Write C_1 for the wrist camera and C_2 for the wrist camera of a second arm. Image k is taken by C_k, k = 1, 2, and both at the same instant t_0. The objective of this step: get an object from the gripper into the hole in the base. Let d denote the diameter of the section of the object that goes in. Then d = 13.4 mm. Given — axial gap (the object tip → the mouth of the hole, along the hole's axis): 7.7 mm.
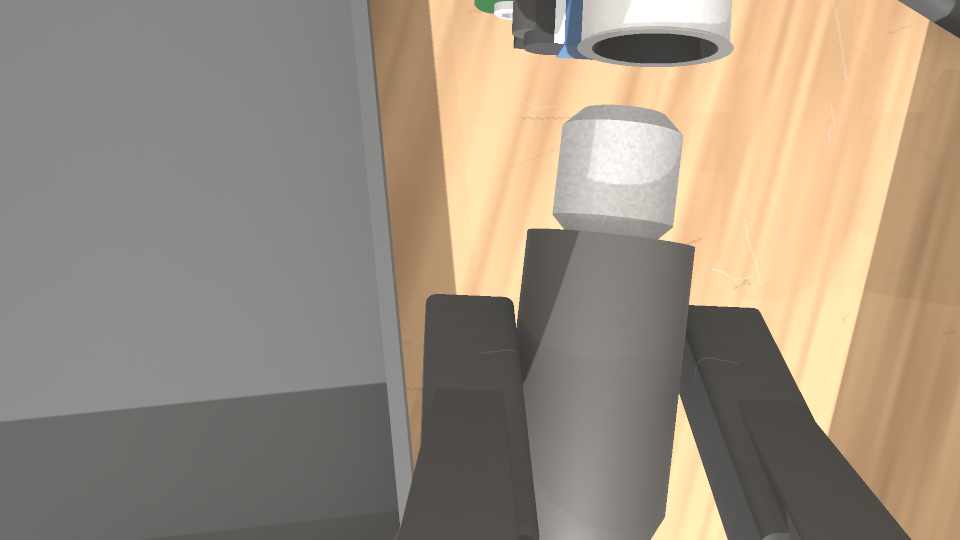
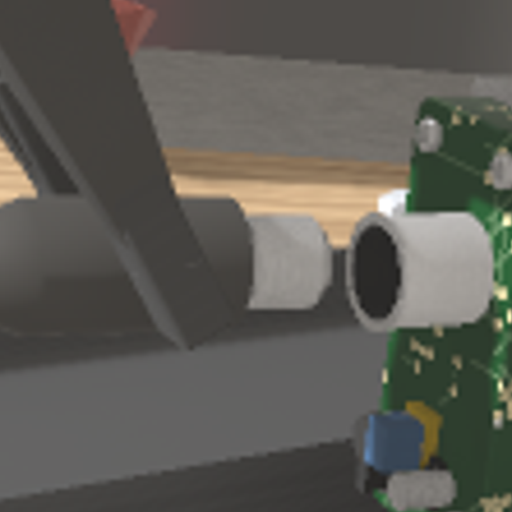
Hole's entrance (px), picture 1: [654, 49]
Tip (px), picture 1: [624, 113]
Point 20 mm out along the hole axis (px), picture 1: [646, 226]
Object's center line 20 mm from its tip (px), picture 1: [604, 292]
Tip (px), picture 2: [318, 260]
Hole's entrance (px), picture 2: [376, 272]
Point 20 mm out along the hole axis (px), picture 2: [250, 279]
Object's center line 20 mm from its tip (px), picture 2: [186, 263]
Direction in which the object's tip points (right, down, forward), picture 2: [0.85, 0.00, 0.52]
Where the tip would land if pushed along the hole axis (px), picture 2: [365, 258]
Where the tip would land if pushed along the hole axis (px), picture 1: [627, 44]

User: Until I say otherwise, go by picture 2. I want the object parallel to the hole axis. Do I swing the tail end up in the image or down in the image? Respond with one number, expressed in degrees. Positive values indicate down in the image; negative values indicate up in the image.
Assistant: +1.4

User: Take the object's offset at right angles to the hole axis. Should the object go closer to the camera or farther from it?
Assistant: Closer

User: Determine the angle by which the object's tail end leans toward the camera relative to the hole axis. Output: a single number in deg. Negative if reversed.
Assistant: -3.6

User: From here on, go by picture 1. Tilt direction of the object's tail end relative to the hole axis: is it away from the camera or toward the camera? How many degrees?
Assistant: 1.0° toward
